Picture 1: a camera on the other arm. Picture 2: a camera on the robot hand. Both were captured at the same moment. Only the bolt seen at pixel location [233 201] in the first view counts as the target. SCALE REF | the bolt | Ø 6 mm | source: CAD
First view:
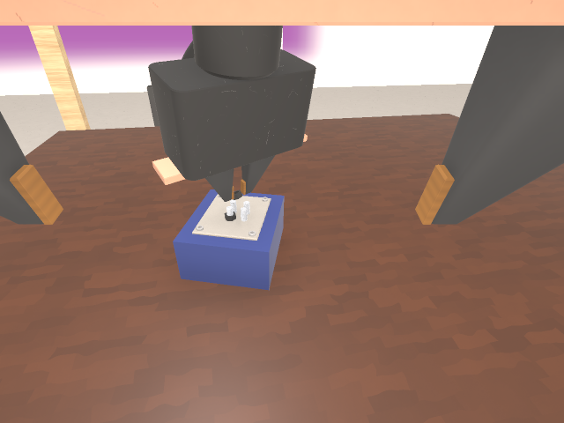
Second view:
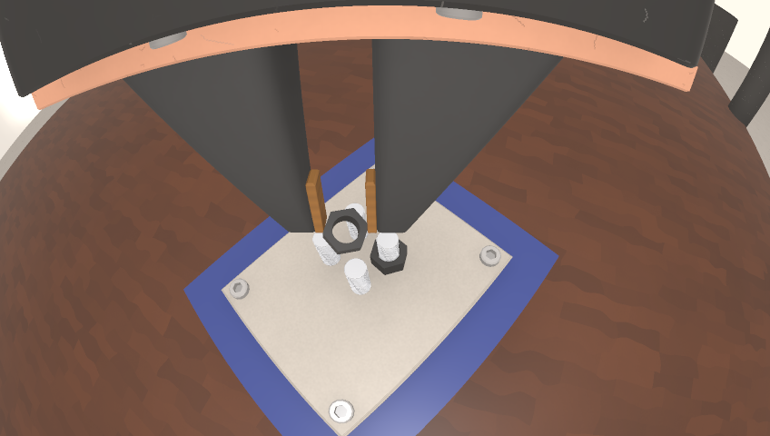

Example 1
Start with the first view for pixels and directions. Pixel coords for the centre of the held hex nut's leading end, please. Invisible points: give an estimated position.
(237, 197)
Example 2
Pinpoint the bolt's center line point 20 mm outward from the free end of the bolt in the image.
(231, 182)
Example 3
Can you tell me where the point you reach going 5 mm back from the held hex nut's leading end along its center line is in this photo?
(235, 192)
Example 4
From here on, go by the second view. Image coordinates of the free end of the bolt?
(355, 268)
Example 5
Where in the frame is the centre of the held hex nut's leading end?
(344, 233)
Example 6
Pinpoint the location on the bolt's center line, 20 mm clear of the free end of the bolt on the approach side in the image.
(341, 226)
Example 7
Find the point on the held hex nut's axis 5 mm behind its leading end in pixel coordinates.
(346, 229)
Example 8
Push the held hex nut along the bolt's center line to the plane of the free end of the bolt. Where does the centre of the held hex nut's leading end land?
(348, 246)
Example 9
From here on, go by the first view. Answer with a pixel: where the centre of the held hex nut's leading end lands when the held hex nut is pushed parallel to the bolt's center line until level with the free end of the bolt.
(238, 203)
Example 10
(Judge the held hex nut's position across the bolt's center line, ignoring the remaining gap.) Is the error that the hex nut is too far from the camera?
No
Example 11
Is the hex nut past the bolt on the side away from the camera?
No
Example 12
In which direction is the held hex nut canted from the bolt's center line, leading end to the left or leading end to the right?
Right
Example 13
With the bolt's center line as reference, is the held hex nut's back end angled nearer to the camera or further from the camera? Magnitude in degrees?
10.5° further
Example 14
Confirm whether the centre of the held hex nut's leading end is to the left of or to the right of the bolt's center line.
Right
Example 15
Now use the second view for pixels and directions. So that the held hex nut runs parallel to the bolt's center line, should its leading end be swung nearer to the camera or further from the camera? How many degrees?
21.6° nearer
